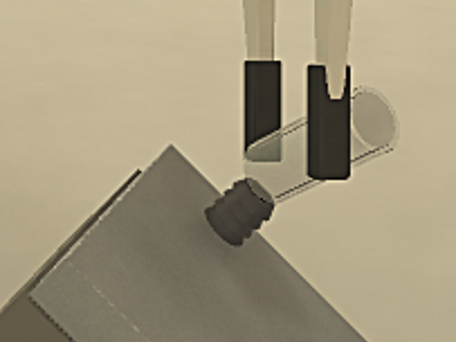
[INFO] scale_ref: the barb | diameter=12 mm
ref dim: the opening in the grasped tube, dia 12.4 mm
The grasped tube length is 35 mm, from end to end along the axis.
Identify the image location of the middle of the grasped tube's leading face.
(268, 172)
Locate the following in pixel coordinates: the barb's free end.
(260, 192)
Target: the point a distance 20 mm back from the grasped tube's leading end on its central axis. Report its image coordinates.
(326, 143)
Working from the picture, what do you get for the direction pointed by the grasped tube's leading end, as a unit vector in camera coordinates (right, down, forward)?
[-0.59, 0.31, 0.75]
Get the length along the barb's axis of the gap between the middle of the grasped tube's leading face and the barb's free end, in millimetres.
5
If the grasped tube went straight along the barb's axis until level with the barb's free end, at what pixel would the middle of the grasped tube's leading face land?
(253, 186)
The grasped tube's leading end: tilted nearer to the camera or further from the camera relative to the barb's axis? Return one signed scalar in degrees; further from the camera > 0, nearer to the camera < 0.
28
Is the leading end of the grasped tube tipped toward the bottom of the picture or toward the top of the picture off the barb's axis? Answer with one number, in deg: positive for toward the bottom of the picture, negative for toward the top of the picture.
-11
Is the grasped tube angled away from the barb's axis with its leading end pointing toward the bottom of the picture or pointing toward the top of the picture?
Up
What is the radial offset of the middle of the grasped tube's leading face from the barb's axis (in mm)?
2
